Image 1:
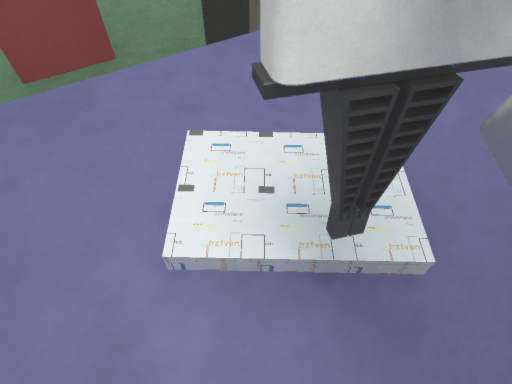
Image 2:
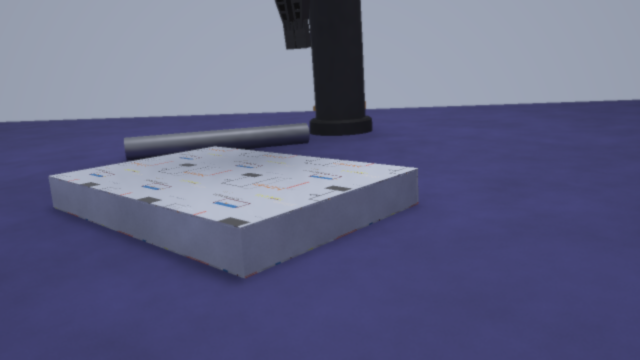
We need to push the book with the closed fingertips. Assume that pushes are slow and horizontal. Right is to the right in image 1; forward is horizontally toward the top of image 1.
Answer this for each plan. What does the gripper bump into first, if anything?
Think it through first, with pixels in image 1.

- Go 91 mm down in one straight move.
Path of the gripper's tip: (344, 230) to (317, 290)
Height above the table: 107 mm to 16 mm
Nothing is in the way.
Answer: Nothing
